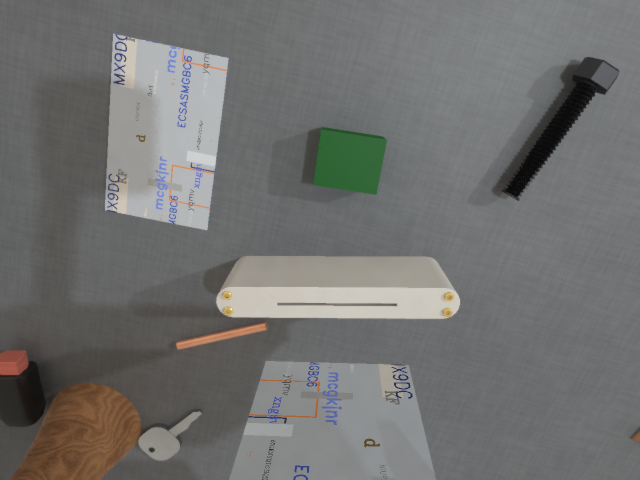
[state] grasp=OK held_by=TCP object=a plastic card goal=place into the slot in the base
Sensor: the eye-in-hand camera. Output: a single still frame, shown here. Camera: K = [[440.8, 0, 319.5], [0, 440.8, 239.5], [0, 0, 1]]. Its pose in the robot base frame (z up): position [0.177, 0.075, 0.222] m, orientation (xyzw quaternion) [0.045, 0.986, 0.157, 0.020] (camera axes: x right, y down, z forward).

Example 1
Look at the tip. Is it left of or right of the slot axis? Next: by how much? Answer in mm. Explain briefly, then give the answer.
Tip at (336, 363), slot at (336, 304)
Gap along the axis ≈ 36.7 mm
Pushed straight in, it lands at (335, 317)
Its miss has a component of 1.0 px left
Scale that way ≈ 2.19 px/mm
Offset = 1.0 / 2.19 = 0.5 mm
Answer: Left, 0.5 mm
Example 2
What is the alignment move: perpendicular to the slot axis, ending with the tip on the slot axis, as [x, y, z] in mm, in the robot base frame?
[-0.9, -6.3, 0.0]
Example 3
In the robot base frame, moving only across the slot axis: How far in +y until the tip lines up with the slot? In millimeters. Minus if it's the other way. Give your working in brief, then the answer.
Move right ≈ 0.5 mm, along [-1.00, 0.06, 0.00]
Move away from the camera ≈ -6.3 mm, along [0.06, 1.00, 0.00]
y: 0.5 × 0.06 + -6.3 × 1.0 = -6.3 mm
Answer: -6.3
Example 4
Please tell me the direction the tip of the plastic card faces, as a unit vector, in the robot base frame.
[-0.03, 0.02, -1.00]
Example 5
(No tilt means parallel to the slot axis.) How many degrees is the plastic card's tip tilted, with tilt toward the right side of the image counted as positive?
2°
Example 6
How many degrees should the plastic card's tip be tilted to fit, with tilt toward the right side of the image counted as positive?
-2°
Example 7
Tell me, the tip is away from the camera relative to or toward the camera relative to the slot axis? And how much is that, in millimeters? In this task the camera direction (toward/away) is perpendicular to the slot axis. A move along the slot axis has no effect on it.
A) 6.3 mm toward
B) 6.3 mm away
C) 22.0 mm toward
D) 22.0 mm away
B
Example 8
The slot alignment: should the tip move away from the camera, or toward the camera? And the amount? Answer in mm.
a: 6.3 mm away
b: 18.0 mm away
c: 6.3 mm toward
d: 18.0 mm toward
c
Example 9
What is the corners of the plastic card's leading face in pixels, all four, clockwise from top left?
(269, 360), (404, 364), (404, 366), (269, 362)
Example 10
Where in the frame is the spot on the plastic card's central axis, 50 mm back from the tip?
(332, 467)
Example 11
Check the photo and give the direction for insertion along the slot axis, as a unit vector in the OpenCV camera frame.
[0.02, -0.31, 0.95]
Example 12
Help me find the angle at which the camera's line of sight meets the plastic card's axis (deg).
33 deg
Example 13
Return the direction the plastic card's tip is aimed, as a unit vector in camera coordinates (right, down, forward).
[0.06, -0.30, 0.95]
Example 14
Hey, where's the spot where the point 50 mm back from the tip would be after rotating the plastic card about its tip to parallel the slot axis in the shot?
(338, 470)
